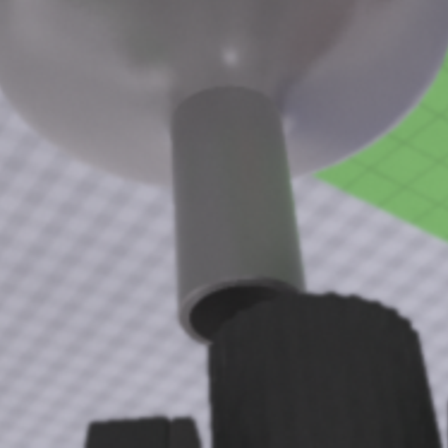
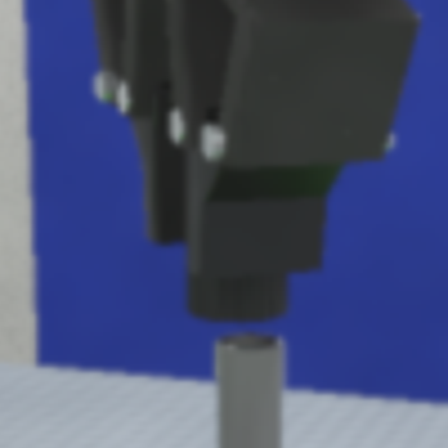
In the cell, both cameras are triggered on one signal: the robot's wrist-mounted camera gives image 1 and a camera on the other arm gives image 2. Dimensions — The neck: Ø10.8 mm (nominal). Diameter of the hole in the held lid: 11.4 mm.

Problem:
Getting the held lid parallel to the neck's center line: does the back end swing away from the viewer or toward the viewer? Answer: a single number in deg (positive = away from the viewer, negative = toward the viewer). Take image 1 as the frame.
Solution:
0

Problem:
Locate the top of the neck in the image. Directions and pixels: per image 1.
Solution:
(243, 316)

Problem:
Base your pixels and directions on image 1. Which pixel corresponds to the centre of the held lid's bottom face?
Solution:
(313, 352)

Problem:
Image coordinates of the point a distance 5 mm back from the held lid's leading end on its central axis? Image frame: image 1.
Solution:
(321, 418)

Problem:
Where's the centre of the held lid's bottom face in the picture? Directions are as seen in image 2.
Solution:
(236, 310)

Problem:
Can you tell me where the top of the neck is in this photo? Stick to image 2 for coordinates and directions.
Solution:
(249, 340)

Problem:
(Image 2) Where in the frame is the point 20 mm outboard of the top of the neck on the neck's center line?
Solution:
(249, 216)

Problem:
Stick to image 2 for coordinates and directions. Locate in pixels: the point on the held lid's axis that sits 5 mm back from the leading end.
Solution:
(237, 280)

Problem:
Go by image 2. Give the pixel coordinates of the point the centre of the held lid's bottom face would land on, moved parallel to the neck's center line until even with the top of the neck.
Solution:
(236, 333)

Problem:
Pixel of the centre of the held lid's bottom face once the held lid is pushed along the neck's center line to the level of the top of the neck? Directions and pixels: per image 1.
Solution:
(306, 307)
